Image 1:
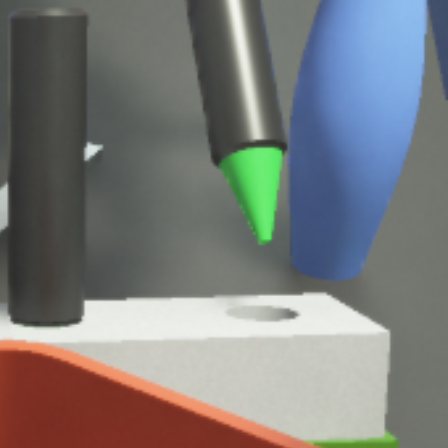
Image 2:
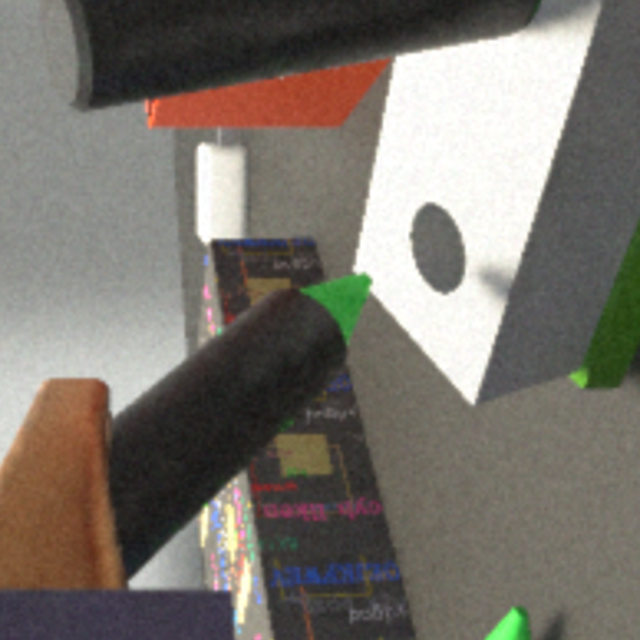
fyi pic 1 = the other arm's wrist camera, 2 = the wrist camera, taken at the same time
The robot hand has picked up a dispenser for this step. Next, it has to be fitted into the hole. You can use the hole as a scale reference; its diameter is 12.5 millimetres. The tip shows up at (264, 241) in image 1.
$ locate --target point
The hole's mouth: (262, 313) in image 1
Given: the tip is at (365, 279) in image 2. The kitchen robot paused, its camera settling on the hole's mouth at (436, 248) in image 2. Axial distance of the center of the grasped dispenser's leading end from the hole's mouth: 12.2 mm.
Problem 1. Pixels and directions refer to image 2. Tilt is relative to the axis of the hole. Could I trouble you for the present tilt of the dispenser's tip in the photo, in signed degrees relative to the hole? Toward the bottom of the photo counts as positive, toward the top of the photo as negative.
-17°
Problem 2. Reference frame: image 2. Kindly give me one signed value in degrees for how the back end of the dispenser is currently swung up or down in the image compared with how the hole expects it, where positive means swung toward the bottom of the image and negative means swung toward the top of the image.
+17°
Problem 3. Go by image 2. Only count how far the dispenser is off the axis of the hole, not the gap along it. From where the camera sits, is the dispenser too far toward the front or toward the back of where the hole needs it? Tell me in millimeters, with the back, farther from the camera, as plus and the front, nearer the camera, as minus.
-1.1 mm
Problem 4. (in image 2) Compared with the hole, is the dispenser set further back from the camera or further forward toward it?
Further forward
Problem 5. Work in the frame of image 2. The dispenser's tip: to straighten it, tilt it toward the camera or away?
Toward, by 24°.
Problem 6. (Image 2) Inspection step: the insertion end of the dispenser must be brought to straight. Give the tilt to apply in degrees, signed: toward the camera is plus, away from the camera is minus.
24°
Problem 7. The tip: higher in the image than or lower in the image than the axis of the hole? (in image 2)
Lower
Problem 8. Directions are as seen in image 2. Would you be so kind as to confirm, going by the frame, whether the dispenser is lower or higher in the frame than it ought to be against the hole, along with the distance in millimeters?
Lower, 1.6 mm
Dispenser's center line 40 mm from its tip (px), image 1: (228, 30)
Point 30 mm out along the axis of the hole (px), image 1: (269, 138)
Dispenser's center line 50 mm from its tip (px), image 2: (115, 500)
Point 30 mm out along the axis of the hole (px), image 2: (235, 299)
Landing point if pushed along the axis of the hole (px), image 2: (444, 259)
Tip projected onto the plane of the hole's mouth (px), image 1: (261, 310)
